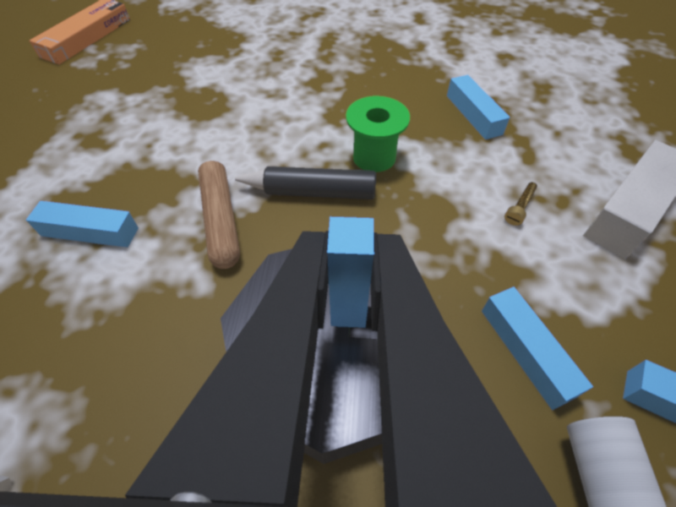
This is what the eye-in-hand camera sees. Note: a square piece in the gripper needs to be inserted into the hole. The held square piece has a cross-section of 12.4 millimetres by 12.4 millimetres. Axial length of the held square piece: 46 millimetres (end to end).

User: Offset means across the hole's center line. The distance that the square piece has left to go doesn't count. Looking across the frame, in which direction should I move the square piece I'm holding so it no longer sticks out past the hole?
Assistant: To the right.
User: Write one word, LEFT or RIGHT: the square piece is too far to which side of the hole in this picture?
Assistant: LEFT
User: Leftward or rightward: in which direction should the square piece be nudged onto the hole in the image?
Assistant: Rightward
